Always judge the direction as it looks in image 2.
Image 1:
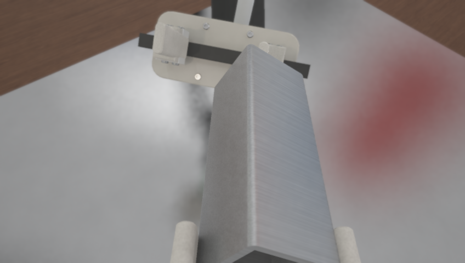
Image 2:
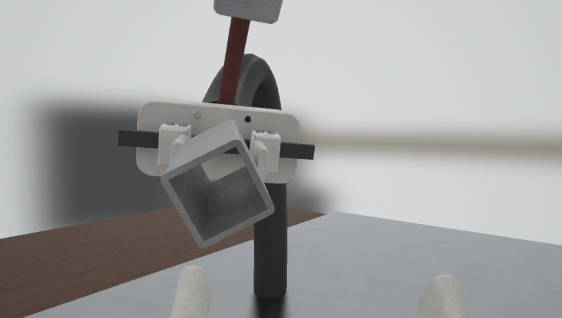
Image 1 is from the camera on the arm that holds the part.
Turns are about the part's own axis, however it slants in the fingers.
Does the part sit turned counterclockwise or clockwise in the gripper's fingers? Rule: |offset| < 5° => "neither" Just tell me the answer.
counterclockwise
